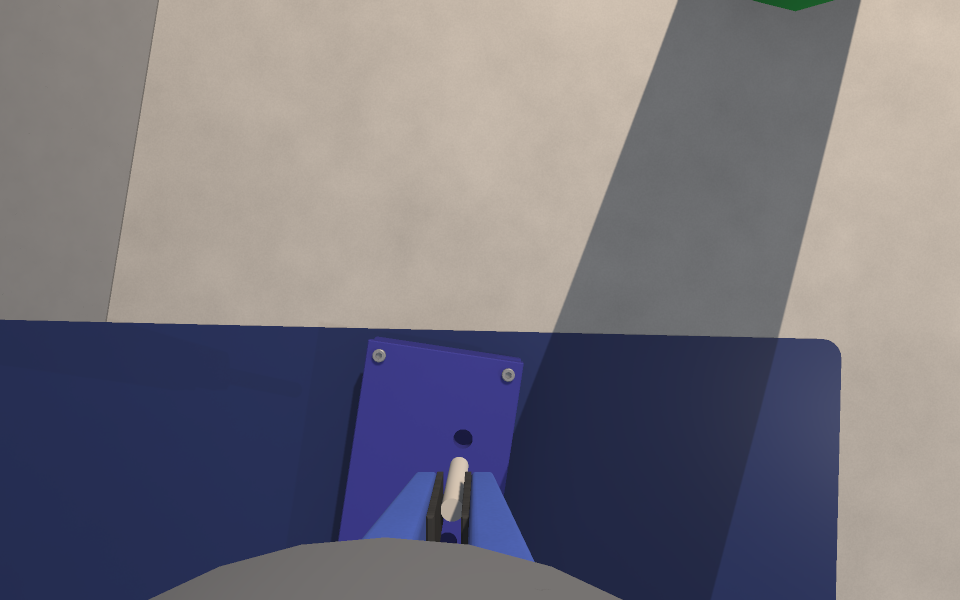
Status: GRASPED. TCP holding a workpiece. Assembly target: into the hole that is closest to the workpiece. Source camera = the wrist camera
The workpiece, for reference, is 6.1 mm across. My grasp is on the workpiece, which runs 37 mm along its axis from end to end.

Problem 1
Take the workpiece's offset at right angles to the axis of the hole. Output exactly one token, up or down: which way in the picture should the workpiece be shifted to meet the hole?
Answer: down

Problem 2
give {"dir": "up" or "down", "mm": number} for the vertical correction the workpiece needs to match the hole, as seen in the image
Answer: {"dir": "down", "mm": 1}

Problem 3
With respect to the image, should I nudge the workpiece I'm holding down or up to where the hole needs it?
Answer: down
